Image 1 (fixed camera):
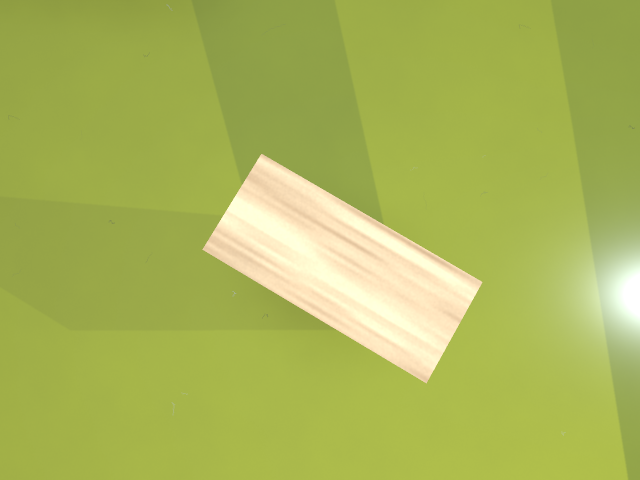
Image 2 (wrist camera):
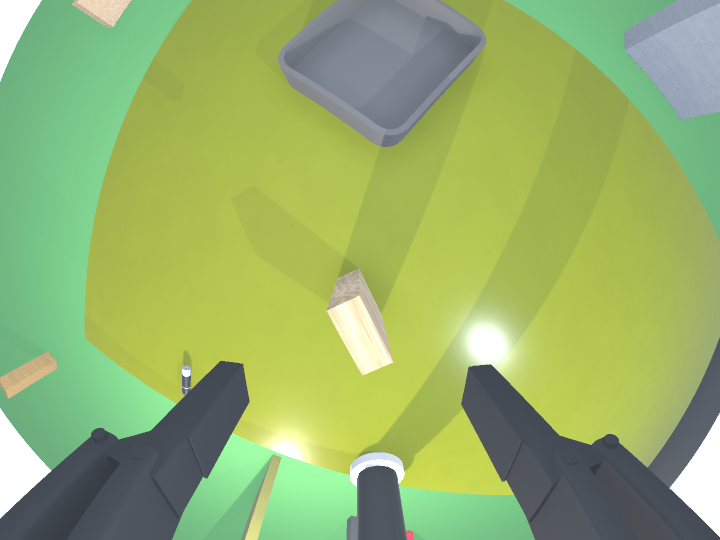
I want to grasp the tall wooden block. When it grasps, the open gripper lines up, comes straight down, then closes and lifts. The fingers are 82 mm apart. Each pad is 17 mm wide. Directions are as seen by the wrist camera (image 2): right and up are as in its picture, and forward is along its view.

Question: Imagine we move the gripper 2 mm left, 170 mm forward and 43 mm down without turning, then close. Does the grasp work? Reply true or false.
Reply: false

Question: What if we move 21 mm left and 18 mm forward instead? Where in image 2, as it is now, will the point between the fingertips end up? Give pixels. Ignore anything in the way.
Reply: [305, 371]

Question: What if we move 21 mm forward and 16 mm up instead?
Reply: [356, 335]

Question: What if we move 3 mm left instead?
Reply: [347, 390]

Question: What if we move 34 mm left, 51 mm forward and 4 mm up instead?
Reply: [293, 342]
